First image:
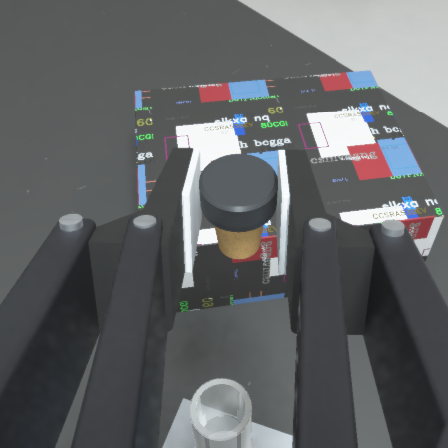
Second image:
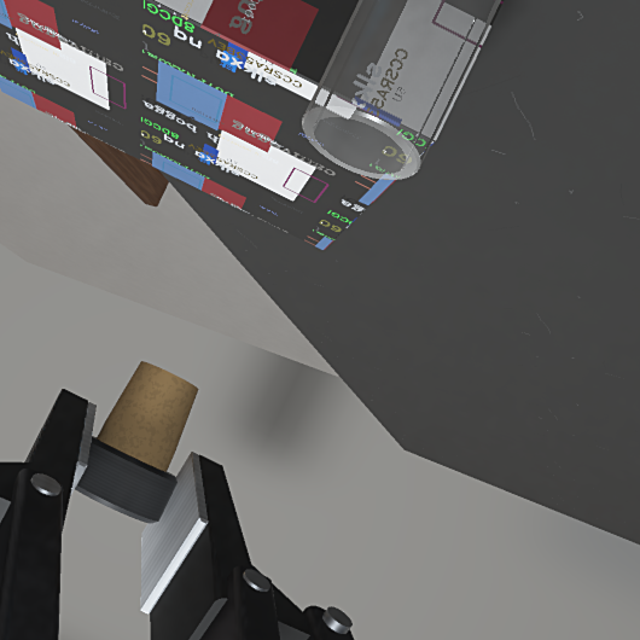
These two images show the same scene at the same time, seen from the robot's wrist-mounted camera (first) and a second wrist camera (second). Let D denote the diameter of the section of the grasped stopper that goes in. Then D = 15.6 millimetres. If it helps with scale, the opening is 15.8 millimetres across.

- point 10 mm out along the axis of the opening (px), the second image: [331, 203]
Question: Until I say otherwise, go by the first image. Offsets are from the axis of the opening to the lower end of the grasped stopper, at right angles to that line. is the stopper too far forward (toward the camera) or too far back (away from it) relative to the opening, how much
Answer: too far back, 34.5 mm
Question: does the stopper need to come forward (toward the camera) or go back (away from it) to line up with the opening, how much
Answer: forward, 34.5 mm
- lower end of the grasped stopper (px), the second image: [169, 375]
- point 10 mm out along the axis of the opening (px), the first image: [219, 395]
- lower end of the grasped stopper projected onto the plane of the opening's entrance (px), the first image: [239, 312]
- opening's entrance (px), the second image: [358, 146]
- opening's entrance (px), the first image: [220, 408]
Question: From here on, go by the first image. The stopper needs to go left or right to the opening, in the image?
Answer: Left
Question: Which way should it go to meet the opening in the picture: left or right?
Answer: Left
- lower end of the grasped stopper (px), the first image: [239, 241]
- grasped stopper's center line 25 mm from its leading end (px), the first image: [238, 187]
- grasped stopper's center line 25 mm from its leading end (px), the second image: [116, 486]
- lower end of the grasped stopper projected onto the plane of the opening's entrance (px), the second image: [262, 183]
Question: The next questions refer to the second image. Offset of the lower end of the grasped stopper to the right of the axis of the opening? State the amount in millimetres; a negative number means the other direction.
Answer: -12.7
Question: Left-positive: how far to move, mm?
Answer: -12.7 mm
